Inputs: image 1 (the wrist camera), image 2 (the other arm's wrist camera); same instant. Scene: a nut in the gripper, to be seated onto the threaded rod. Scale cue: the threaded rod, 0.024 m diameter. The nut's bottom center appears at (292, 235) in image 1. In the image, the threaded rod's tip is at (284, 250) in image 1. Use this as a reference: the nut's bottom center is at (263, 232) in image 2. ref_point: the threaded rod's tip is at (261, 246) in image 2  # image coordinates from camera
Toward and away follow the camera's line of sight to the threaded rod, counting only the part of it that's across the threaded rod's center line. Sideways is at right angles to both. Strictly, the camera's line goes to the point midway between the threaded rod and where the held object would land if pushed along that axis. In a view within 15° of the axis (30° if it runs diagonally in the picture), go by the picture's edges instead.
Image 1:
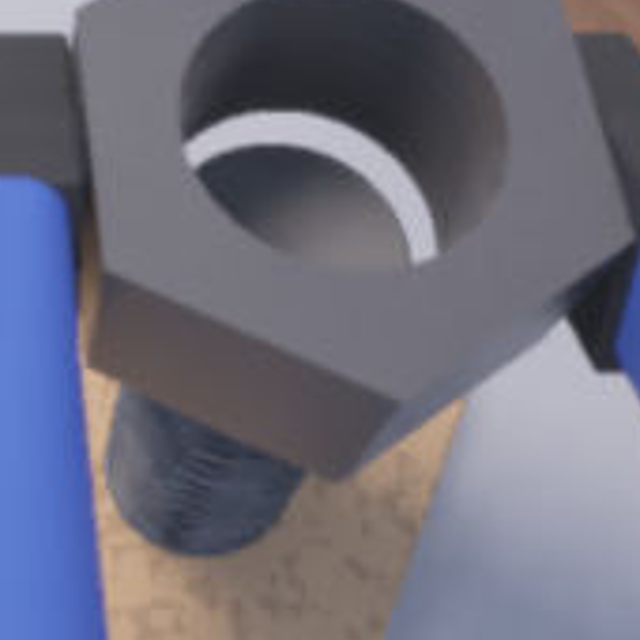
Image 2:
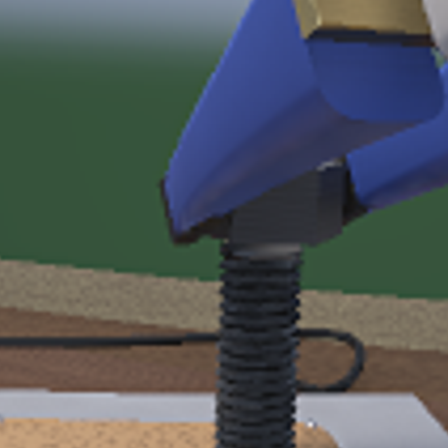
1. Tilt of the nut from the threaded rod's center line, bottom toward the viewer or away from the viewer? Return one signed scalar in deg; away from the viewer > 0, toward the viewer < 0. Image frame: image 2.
0
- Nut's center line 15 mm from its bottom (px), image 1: (328, 153)
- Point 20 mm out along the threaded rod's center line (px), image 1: (329, 140)
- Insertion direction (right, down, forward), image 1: [0.00, 0.50, 0.87]
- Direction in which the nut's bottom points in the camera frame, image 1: [-0.01, 0.49, 0.87]
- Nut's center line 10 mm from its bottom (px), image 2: (265, 196)
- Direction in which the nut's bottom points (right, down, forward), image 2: [-0.07, 1.00, 0.04]
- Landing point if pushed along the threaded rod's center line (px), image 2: (262, 246)
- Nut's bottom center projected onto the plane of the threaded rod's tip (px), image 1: (284, 254)

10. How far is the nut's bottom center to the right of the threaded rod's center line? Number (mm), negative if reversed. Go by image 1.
0.1

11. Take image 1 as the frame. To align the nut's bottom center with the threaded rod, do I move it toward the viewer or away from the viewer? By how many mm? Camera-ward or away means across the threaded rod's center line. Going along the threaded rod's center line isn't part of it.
0.3 mm away
